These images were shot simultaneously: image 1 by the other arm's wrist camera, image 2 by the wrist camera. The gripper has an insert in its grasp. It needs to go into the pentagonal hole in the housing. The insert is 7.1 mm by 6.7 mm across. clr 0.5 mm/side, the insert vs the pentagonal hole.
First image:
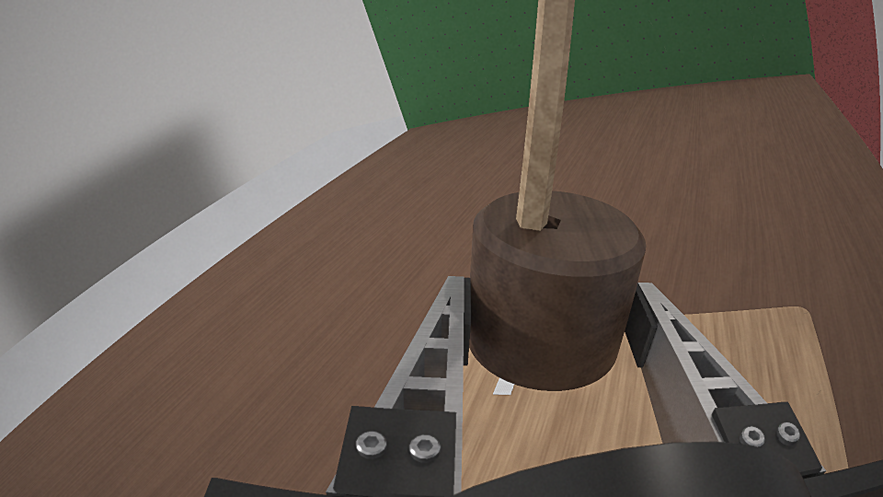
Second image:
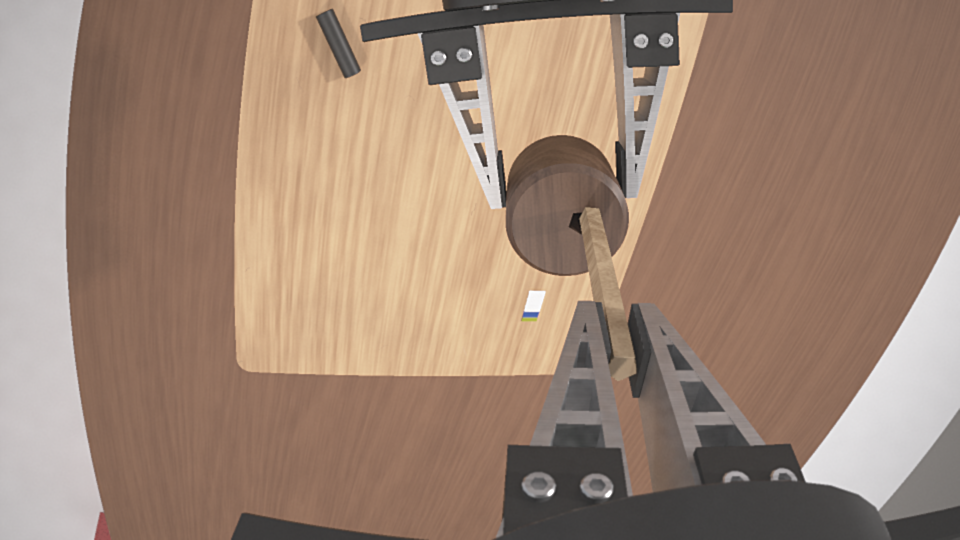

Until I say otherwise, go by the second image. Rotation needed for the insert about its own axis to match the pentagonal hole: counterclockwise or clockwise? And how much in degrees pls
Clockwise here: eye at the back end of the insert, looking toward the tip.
8° counterclockwise
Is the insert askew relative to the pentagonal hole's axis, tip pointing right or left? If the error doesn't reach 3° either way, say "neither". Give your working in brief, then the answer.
Tip at x=590, y=216
50 mm back along its center line: x=609, y=304
If it were straight, that would be at x=614, y=303
The difference has a component of 4.6 px left
At about 4.15 px/mm, that's 4.6 / 4.15 = 1.1 mm
Its back end leans asin(1.1 / 50) = 1° that way, so its tip points right
Answer: neither
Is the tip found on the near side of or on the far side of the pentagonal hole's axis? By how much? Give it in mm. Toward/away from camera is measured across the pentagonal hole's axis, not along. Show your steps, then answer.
The second image: tip at x=590, y=216, pentagonal hole at x=581, y=222
The first image: tip at x=531, y=223, pentagonal hole at x=544, y=221
Let g be the gap along the axis, d the offset away from the second image's camera, and s the offset to the right in the second image
s ≈ 3.5 mm
In the second image it looks -1.3 mm out along the axis: 0.44 g + 0.9 d - 0.02 s = -1.3
In the first image it looks -0.9 mm out along the axis: 0.9 g + 0.4 d - 0.16 s = -0.9
Solving: g = 0.3 mm, d = -1.5 mm
Answer: 1.5 mm to the near side
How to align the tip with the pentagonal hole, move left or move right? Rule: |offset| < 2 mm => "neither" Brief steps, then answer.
Tip at x=590, y=216, pentagonal hole at x=581, y=222
Gap along the axis ≈ 0.2 mm
Pushed straight in, it lands at x=590, y=215
Its miss has a component of 11.0 px right
Scale that way ≈ 3.11 px/mm
Offset = 11.0 / 3.11 = 3.5 mm
Answer: left
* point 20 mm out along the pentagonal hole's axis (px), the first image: x=553, y=136
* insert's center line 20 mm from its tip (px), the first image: x=542, y=137
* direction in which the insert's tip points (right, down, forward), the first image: [-0.04, 0.87, 0.49]
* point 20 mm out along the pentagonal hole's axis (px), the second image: x=587, y=252
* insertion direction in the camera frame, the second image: [0.06, -0.50, 0.86]
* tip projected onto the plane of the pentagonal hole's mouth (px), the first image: x=531, y=224
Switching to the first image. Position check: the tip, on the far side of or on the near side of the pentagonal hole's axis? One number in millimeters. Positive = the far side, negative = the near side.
-2.6
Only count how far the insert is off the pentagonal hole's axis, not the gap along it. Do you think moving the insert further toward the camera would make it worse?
Yes
